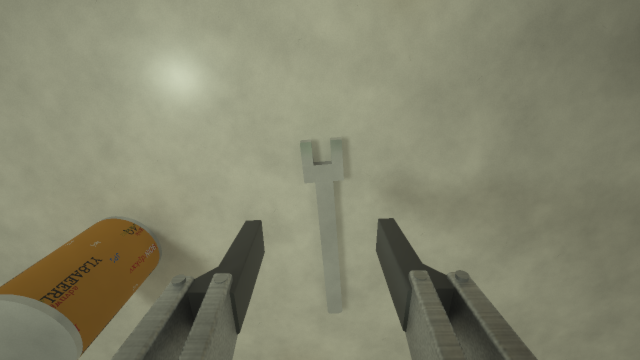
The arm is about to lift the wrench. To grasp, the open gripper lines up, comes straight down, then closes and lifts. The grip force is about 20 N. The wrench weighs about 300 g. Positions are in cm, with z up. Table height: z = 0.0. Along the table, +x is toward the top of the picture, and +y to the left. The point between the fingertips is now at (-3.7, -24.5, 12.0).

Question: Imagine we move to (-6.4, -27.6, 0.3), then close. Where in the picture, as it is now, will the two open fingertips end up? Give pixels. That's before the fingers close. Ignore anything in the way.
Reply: (319, 194) and (381, 193)

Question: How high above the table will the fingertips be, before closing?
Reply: 0.3 cm

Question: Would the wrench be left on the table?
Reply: Yes

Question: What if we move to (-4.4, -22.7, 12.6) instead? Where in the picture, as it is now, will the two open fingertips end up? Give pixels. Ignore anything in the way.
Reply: (227, 255) and (343, 253)

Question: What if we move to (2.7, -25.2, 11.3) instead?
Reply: (269, 115) and (397, 113)

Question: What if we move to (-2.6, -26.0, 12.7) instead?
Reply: (288, 226) and (410, 224)

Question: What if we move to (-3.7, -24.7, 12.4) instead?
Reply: (263, 242) and (380, 240)

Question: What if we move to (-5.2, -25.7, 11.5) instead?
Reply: (287, 254) and (393, 253)

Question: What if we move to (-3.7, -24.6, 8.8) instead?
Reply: (272, 209) and (367, 208)

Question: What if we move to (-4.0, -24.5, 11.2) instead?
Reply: (266, 235) and (373, 233)

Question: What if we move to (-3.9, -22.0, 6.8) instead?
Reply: (240, 200) and (326, 199)
